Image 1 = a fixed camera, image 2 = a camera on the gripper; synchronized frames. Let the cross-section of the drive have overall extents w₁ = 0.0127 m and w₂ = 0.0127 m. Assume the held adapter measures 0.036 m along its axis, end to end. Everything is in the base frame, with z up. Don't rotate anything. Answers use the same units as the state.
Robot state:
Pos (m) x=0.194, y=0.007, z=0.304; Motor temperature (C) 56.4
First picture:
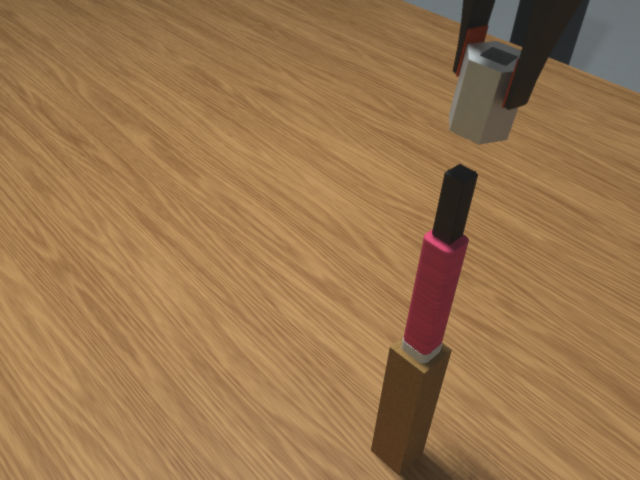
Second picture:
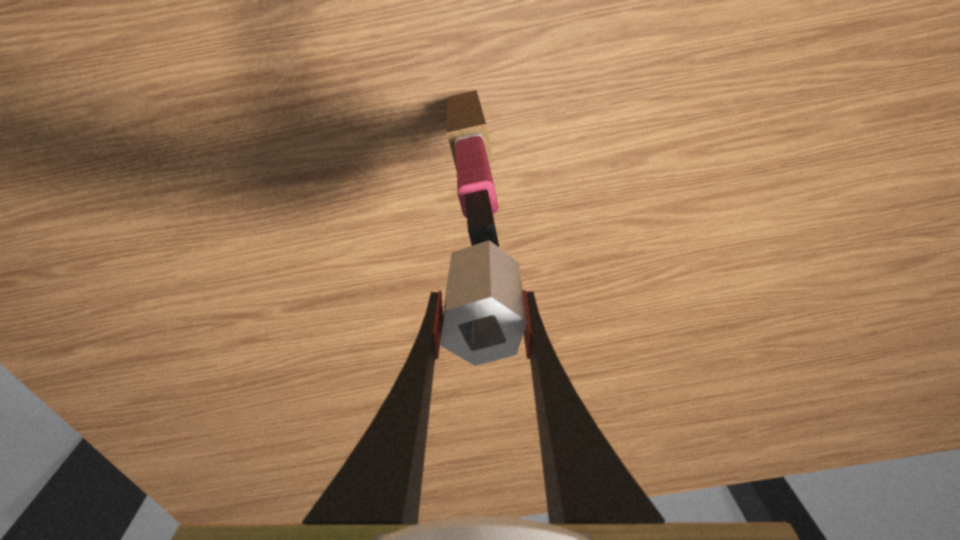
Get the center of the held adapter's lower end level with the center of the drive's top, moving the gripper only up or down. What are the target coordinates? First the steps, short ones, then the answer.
Now at x=0.194, y=0.007, z=0.304
Move by x=0.000, y=0.000, z=-0.026
x: 0.194 + 0.000 = 0.194
y: 0.007 + 0.000 = 0.007
z: 0.304 - 0.026 = 0.278
=> x=0.194, y=0.007, z=0.278
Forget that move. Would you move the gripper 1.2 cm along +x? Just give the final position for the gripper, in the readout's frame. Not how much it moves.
x=0.206, y=0.007, z=0.304
